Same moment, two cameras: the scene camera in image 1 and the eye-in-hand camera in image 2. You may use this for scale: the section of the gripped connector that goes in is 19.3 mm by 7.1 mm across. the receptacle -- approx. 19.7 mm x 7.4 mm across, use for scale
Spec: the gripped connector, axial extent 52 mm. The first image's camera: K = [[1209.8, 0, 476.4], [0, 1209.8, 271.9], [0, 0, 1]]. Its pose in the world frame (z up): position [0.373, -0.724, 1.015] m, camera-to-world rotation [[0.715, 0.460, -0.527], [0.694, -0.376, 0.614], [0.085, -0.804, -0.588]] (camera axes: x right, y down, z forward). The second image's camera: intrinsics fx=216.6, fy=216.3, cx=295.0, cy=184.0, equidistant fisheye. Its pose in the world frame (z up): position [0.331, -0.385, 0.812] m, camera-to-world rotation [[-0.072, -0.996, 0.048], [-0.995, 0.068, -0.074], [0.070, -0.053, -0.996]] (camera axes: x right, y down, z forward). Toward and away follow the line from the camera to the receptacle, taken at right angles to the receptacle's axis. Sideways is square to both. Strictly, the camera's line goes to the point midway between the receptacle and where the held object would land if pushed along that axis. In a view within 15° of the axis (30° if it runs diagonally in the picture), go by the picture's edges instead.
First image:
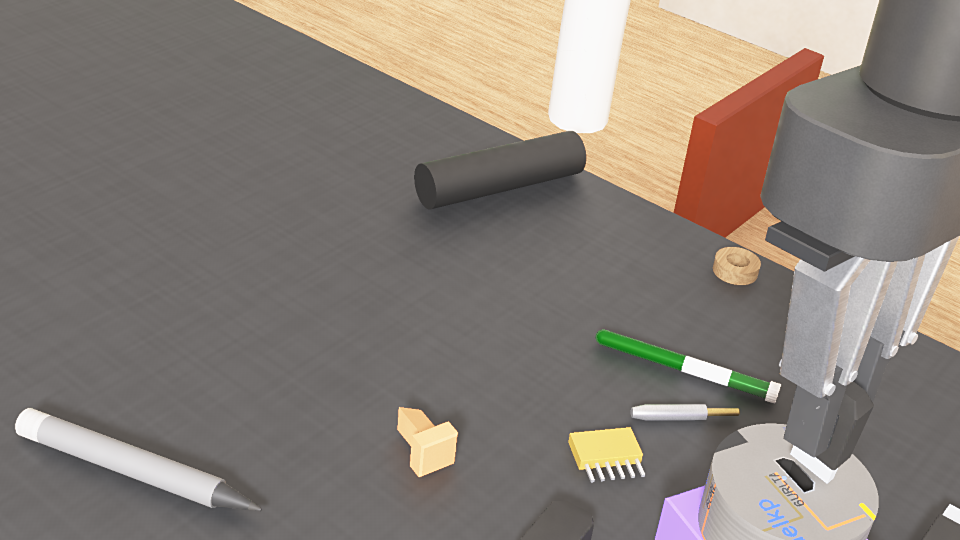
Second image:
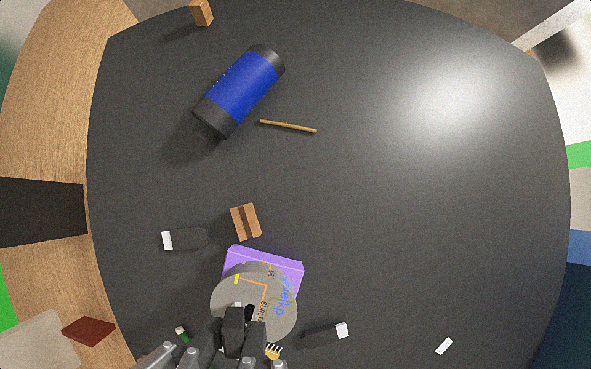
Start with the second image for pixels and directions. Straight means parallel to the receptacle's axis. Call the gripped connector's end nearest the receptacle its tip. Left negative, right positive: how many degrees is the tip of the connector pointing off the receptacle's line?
-5°
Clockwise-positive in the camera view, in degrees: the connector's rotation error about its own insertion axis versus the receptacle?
-16°
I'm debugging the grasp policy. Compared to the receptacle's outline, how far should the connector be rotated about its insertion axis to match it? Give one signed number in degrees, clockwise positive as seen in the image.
16°
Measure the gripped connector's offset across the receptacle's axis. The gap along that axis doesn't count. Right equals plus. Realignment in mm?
8.2 mm
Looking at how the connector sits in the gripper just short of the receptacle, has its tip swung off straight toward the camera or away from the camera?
Its tip has swung 8° away from the camera.
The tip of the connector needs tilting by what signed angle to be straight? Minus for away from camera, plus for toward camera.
+8°
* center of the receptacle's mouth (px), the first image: (796, 474)
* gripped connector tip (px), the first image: (813, 464)
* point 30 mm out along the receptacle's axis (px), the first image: (814, 421)
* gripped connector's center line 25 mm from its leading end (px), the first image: (829, 428)
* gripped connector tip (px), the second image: (237, 312)
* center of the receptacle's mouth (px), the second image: (247, 314)
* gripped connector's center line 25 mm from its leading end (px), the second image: (235, 327)
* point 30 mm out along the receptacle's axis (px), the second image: (242, 336)
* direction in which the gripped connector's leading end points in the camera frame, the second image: [-0.20, 0.15, 0.97]
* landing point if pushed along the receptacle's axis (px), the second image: (237, 311)
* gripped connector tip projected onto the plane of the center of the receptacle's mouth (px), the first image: (812, 469)
